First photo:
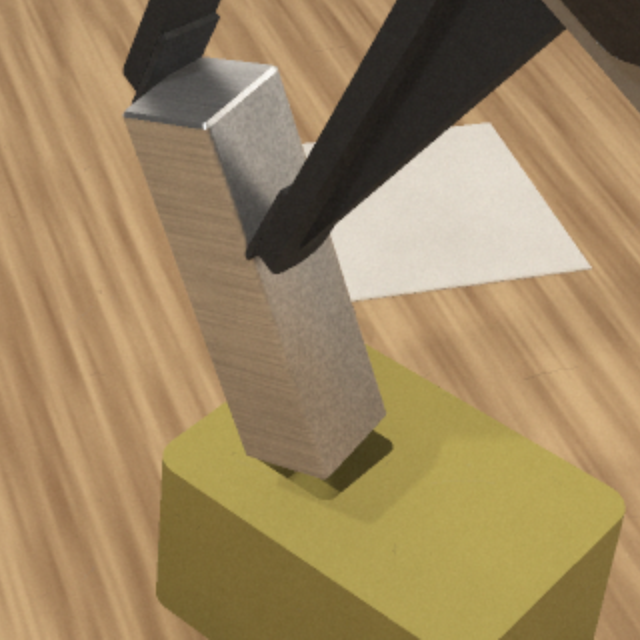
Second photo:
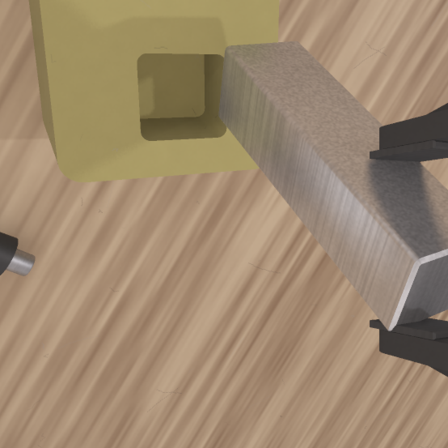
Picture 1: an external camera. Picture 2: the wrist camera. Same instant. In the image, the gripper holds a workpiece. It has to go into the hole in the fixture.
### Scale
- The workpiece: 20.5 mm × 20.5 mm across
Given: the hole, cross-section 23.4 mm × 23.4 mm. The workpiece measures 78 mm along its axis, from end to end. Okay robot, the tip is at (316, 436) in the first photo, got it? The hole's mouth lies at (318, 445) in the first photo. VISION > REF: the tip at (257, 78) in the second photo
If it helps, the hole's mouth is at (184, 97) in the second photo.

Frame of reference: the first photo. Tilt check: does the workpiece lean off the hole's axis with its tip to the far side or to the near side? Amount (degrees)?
3 deg to the near side
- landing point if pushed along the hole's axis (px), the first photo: (309, 504)
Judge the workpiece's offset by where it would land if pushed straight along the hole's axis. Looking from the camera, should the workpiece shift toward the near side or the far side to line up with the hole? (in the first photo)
Far side
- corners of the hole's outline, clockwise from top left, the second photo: (136, 53), (226, 54), (226, 137), (141, 141)
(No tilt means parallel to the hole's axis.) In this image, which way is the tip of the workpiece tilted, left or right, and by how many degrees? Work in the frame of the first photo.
Right, 20 degrees
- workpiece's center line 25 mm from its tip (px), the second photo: (307, 133)
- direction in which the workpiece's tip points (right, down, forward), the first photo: [0.29, 0.84, 0.47]
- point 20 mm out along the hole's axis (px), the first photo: (326, 371)
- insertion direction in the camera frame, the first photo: [-0.05, 0.82, 0.57]
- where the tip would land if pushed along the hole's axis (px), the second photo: (235, 63)
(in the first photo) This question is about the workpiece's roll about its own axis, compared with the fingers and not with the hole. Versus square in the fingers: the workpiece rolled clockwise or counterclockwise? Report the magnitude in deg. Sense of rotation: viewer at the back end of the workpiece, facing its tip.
18 deg counterclockwise
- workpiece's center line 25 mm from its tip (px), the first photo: (281, 332)
